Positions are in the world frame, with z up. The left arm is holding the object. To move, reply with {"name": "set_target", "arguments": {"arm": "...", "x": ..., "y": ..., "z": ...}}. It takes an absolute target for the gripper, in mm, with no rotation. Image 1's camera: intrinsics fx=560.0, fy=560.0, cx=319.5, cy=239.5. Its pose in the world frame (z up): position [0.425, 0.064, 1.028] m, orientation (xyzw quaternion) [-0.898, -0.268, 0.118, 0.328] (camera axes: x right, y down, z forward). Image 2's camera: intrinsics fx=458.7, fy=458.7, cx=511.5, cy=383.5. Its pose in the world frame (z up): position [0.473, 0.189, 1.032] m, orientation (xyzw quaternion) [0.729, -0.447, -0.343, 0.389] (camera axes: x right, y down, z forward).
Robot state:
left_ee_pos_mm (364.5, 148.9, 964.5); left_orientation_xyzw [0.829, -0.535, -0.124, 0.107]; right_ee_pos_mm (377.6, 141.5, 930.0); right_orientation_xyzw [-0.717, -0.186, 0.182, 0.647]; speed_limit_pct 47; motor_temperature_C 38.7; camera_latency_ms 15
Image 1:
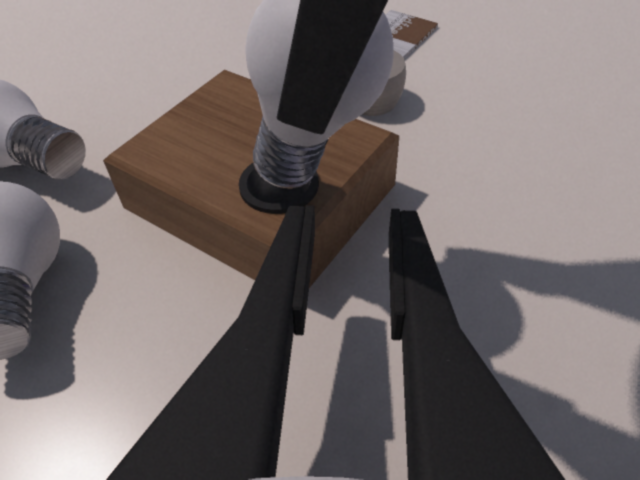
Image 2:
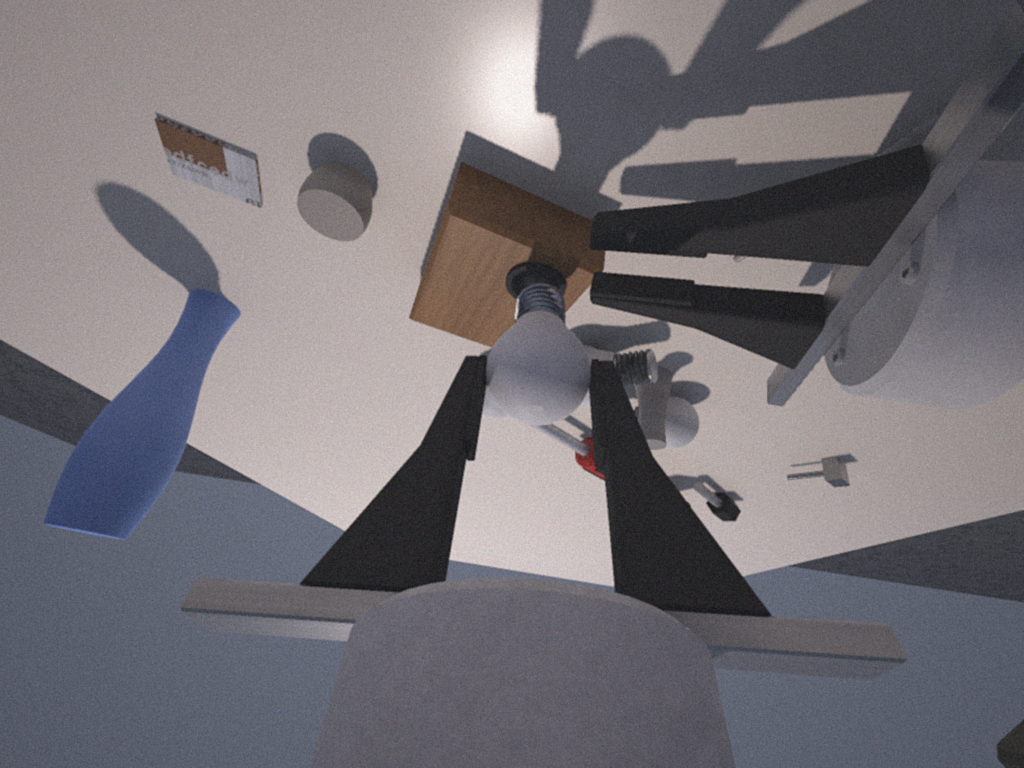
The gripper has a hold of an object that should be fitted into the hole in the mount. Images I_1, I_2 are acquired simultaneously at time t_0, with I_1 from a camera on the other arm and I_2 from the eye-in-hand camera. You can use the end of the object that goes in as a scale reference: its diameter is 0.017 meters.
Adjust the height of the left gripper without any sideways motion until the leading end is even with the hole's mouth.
{"name": "set_target", "arguments": {"arm": "left", "x": 364.5, "y": 148.9, "z": 955.2}}

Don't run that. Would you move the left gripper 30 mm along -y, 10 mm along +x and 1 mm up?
{"name": "set_target", "arguments": {"arm": "left", "x": 374.5, "y": 118.9, "z": 965.5}}
